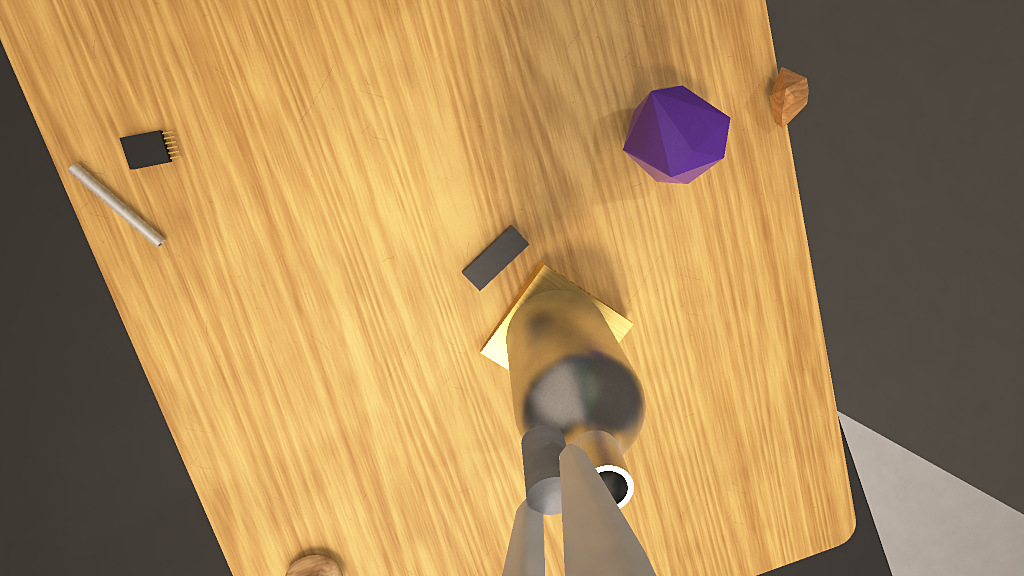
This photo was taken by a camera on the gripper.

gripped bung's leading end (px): (542, 441)
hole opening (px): (606, 489)
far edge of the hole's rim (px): (610, 506)
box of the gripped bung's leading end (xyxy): [521, 425, 564, 457]
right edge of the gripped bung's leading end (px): (563, 436)
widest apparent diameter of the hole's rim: 43 px
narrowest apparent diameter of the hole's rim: 36 px
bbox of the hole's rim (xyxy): [584, 470, 627, 507]
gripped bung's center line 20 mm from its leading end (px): (551, 489)
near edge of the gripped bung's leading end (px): (538, 426)
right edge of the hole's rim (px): (627, 484)
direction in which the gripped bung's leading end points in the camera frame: [-0.09, -0.49, 0.87]
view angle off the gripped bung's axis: 45°
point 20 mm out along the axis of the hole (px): (618, 527)
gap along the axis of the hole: 0.0095 m
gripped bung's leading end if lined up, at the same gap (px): (612, 506)
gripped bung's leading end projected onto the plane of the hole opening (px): (540, 426)
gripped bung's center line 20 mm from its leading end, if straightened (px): (549, 478)
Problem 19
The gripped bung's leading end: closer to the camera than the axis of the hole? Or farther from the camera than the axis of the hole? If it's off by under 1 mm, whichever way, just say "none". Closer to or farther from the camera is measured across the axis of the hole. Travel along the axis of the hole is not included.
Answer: closer
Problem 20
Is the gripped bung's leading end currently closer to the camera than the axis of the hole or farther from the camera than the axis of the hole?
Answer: closer
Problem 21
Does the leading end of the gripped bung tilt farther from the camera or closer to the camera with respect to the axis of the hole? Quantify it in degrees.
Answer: closer, 12°
